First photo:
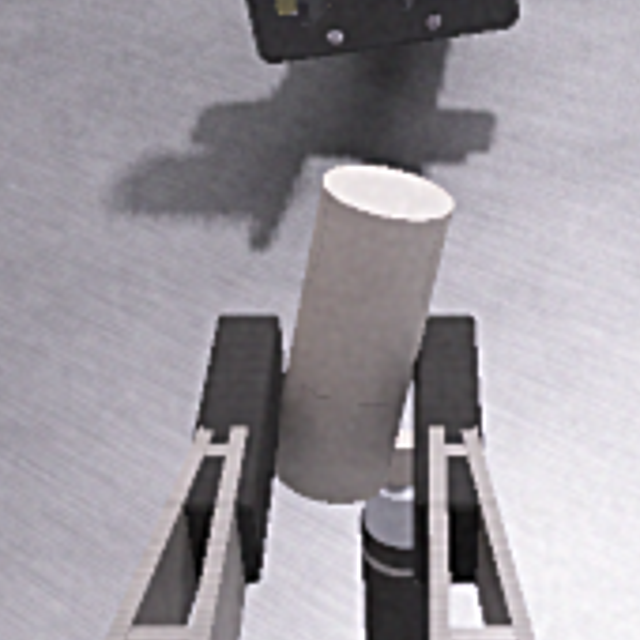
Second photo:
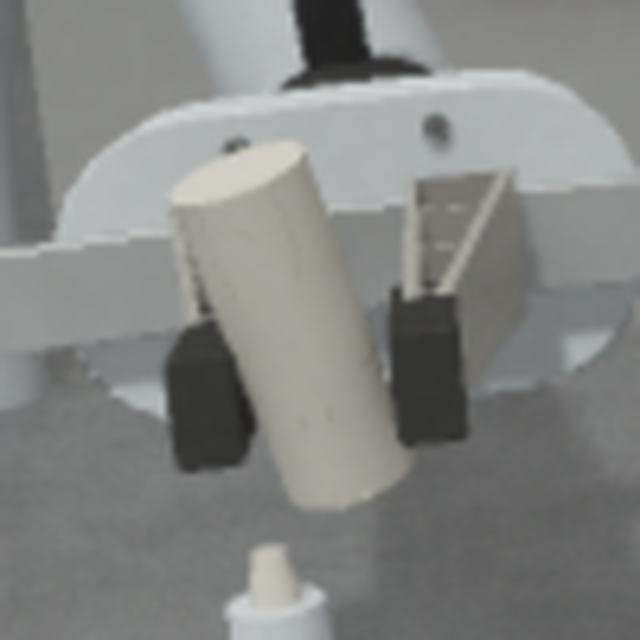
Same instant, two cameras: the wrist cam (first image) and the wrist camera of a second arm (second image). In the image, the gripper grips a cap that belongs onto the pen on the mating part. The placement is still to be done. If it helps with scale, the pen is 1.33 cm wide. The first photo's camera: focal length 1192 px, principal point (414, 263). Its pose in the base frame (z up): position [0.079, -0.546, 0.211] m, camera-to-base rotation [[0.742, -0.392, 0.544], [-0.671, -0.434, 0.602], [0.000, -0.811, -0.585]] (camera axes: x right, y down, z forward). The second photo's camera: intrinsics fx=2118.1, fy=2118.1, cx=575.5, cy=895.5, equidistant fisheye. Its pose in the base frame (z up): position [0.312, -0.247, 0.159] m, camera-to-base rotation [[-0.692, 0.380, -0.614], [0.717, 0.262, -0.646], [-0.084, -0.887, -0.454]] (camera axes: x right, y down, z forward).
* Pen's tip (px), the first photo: (404, 439)
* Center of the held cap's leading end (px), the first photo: (328, 468)
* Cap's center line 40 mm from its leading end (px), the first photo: (384, 210)
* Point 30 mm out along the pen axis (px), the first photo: (403, 279)
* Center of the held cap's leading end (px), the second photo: (352, 475)
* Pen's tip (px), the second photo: (268, 550)
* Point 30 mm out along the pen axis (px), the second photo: (235, 311)
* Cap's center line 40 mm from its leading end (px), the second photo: (243, 192)
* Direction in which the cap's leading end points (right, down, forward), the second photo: [0.27, 0.74, 0.61]
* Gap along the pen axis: 5.3 mm
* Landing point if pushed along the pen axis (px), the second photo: (357, 514)
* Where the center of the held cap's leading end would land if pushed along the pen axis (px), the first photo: (330, 494)

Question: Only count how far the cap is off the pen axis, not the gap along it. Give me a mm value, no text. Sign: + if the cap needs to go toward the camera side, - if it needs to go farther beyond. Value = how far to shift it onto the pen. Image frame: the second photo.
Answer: 10.4

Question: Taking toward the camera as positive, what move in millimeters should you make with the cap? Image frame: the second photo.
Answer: 10.4 mm

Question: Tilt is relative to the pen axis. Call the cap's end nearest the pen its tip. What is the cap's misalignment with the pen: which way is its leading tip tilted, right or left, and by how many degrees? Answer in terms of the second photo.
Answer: Right, 13 degrees

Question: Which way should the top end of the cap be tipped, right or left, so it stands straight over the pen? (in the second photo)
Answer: It should be tipped right.

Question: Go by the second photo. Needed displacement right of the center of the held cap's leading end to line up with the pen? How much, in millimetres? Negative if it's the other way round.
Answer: -11.5

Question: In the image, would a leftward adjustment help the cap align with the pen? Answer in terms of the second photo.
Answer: Yes

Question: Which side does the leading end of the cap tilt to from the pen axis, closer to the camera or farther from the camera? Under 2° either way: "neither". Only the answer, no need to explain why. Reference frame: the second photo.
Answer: Farther

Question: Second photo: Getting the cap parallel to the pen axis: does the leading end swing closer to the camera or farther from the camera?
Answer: Closer

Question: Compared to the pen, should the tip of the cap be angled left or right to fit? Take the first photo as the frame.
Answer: Right.

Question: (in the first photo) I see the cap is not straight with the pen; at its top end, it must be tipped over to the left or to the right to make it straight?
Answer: It must be tipped to the left.
